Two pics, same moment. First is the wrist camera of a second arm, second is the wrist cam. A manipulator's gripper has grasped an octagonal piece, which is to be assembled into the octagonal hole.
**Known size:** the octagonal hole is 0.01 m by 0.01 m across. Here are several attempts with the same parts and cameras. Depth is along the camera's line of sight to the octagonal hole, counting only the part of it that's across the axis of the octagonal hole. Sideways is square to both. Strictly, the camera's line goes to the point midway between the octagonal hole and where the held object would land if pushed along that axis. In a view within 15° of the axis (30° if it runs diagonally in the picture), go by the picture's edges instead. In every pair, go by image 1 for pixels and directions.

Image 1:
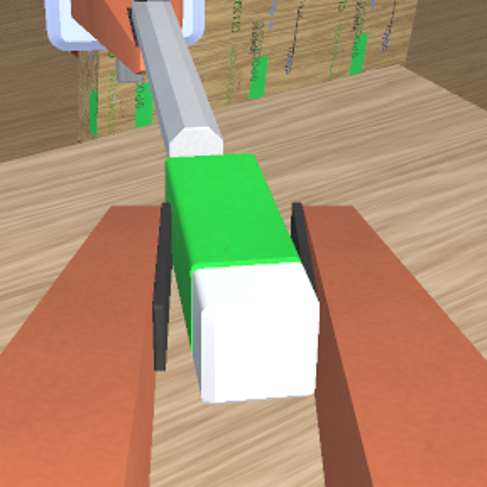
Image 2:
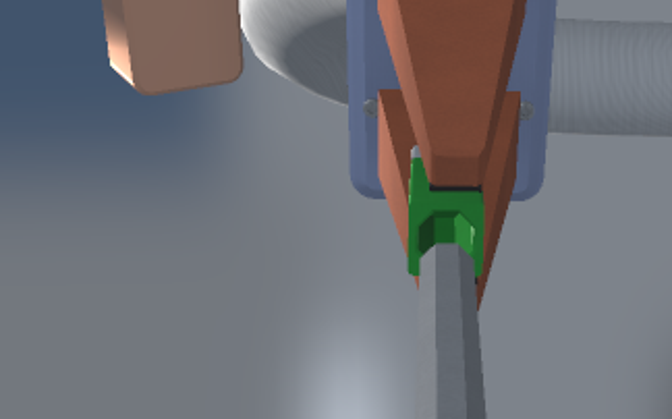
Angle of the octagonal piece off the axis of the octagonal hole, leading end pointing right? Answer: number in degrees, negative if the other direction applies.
0
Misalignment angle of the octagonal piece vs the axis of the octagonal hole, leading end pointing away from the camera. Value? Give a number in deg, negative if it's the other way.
0
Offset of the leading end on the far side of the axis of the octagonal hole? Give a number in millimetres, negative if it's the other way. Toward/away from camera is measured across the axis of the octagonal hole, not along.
0.0
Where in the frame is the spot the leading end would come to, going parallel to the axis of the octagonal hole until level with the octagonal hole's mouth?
[210, 196]

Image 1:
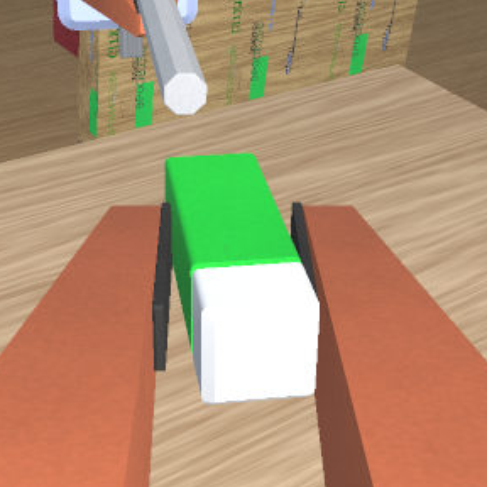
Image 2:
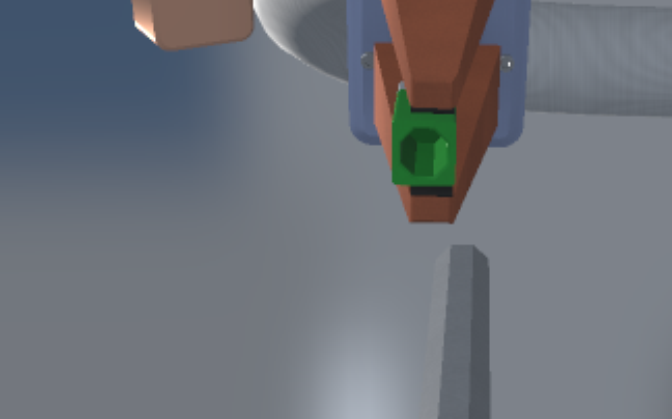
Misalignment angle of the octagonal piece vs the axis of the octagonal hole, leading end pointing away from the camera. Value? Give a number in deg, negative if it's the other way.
1
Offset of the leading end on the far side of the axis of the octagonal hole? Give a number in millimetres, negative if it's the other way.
8.5
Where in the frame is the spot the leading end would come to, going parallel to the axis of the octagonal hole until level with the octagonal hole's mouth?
[234, 240]

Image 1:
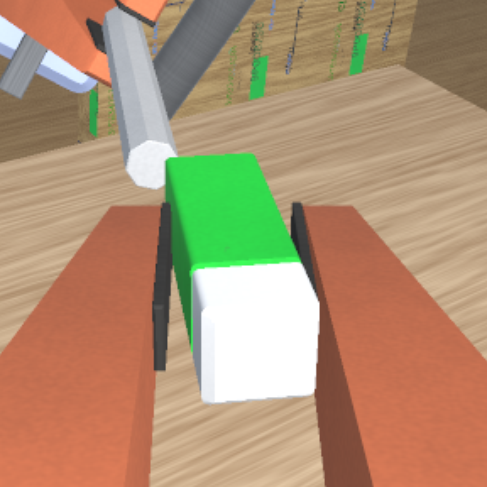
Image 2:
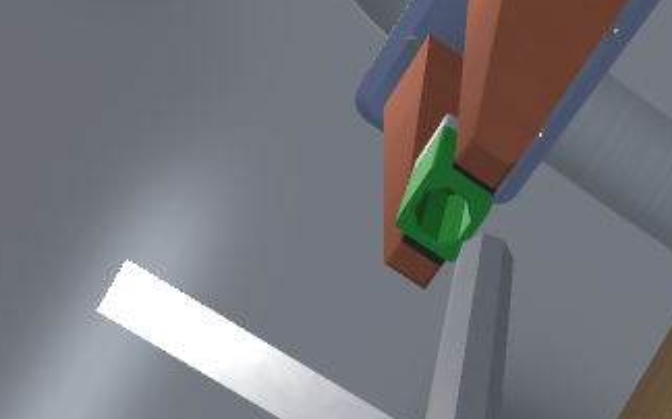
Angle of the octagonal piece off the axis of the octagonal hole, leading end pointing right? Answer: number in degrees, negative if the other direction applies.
0
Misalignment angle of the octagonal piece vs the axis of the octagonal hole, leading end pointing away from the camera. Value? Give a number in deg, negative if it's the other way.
0
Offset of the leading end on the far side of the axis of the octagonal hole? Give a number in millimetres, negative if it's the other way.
5.4
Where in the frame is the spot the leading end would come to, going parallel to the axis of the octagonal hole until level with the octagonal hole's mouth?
[169, 240]

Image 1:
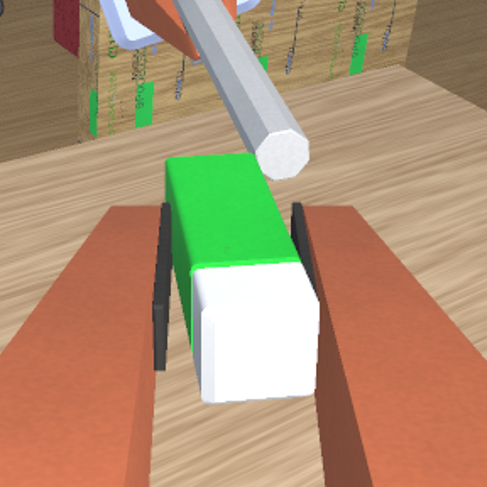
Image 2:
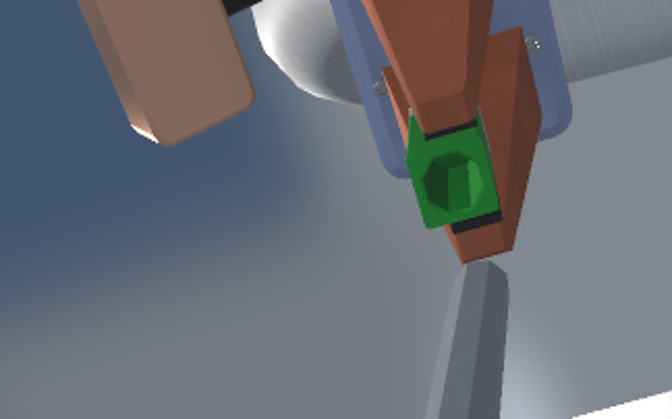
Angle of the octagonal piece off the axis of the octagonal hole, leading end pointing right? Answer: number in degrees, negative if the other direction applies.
2
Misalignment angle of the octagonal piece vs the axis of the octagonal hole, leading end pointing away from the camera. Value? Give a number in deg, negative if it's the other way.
4
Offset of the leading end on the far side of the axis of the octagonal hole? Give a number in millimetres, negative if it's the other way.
6.1
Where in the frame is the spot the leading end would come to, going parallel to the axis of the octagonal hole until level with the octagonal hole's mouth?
[303, 197]

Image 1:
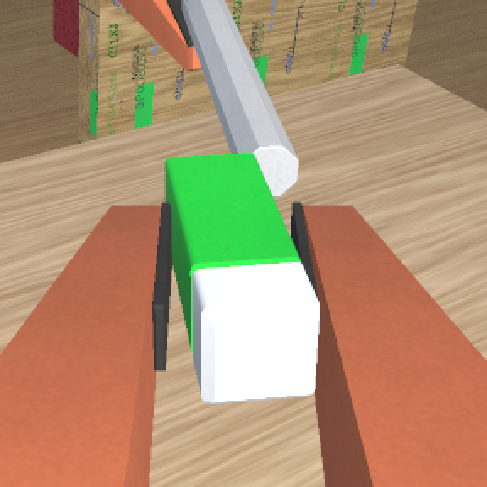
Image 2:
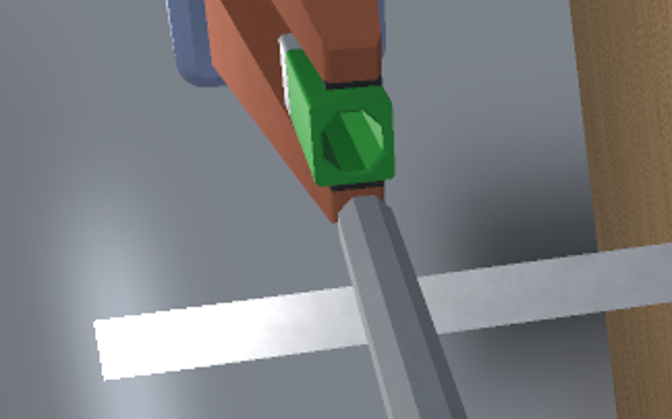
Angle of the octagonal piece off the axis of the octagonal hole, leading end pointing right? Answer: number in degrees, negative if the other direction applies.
-1
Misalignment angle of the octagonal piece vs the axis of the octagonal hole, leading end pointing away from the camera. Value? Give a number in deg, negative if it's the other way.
2
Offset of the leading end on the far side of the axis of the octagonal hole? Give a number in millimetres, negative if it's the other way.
3.7
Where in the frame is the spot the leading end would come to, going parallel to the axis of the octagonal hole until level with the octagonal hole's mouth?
[279, 193]

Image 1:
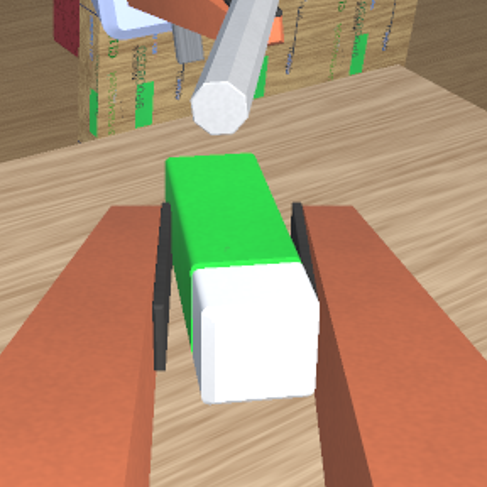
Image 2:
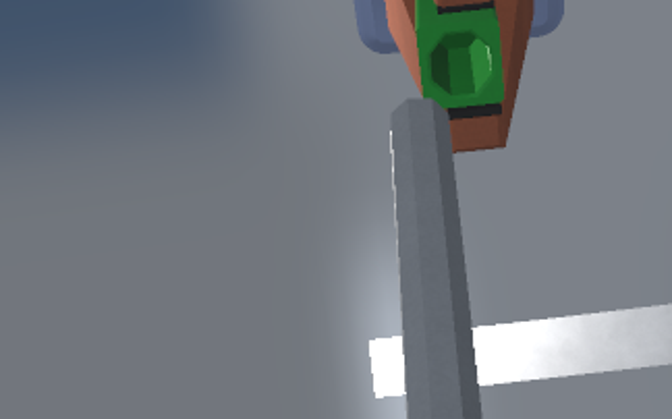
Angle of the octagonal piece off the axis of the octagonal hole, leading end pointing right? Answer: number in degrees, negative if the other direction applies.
-14
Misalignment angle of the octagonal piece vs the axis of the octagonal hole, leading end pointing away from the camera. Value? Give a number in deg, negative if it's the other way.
-6
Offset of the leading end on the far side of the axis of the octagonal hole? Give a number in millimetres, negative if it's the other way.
-5.9
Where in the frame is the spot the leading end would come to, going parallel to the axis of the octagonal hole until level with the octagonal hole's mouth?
[235, 150]
